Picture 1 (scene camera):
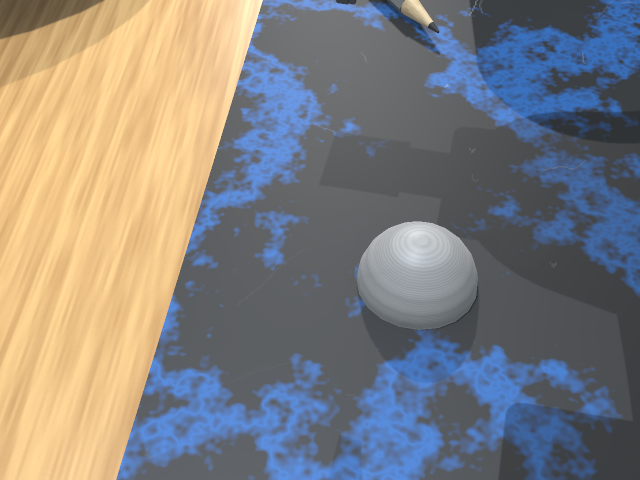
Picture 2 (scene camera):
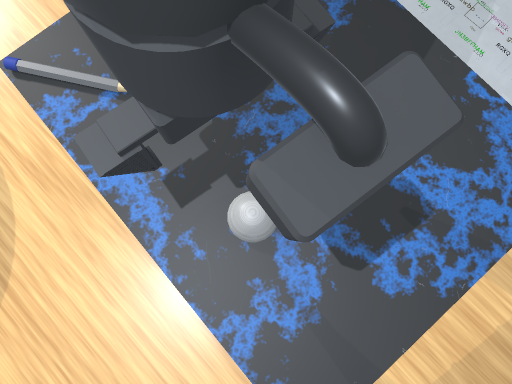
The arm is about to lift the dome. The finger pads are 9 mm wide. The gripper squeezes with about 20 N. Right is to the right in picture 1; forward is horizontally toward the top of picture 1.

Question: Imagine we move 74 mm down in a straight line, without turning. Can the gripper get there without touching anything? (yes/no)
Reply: no
